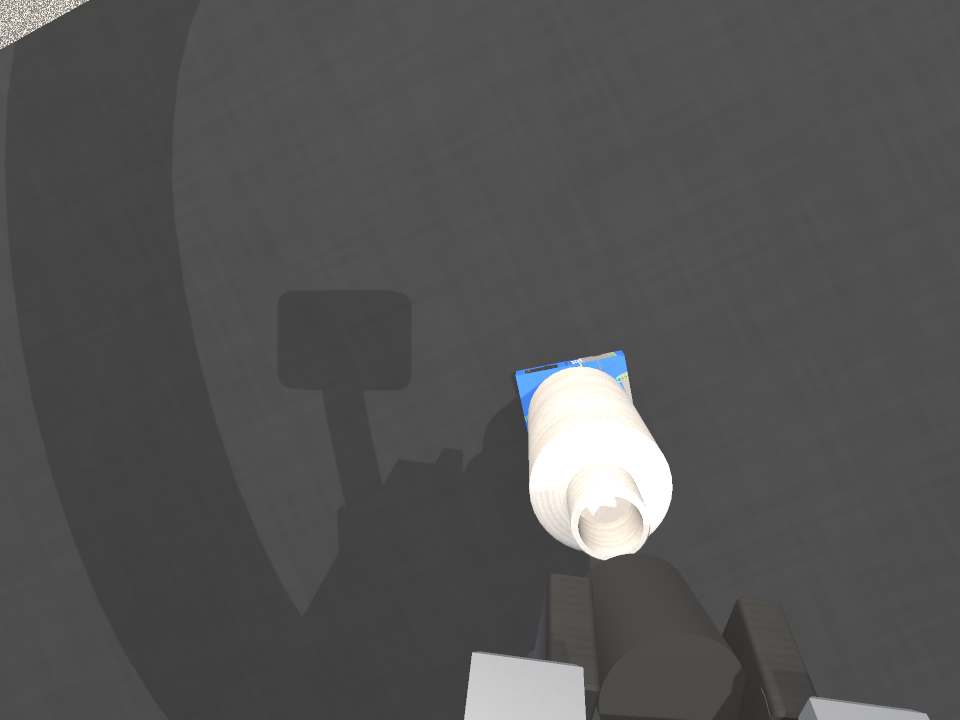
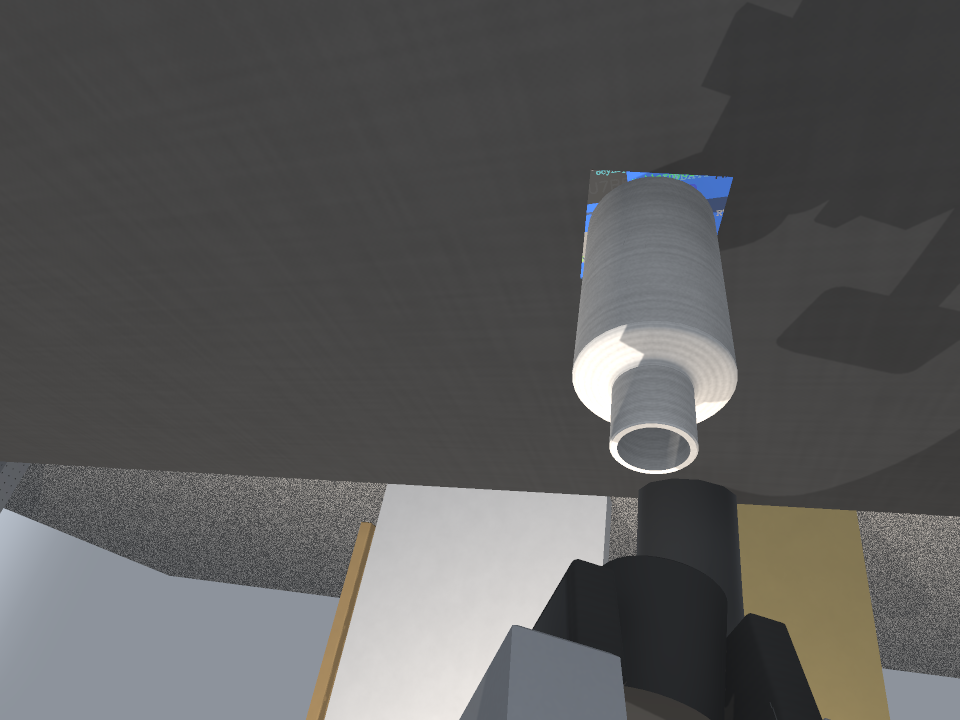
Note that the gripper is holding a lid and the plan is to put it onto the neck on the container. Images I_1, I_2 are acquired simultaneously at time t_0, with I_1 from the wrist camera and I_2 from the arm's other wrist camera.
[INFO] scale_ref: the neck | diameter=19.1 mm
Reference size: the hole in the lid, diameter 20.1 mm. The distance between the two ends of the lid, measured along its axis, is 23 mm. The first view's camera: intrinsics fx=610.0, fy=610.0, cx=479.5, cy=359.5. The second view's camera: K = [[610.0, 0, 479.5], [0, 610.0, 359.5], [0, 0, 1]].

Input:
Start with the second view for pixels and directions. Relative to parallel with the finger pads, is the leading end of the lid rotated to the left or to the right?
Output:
Right

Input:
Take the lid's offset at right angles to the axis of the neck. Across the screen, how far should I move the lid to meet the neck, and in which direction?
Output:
0.8 mm to the left

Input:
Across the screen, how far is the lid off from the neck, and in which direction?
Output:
0.8 mm to the right

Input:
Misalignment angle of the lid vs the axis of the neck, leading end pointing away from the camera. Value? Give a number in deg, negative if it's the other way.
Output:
+4

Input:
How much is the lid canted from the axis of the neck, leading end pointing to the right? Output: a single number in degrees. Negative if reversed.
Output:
+7

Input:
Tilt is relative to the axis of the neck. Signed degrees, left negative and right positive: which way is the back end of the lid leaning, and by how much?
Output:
-7°
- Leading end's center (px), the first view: [629, 607]
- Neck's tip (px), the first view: [610, 526]
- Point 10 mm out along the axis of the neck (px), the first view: [616, 547]
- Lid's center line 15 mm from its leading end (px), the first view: [656, 664]
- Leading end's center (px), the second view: [659, 590]
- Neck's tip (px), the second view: [653, 449]
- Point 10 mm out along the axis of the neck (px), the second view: [653, 488]
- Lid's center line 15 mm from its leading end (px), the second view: [650, 672]
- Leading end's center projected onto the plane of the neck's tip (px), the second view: [656, 450]
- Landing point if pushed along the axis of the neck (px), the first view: [607, 525]

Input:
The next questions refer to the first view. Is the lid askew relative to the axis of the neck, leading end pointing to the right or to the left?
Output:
Left
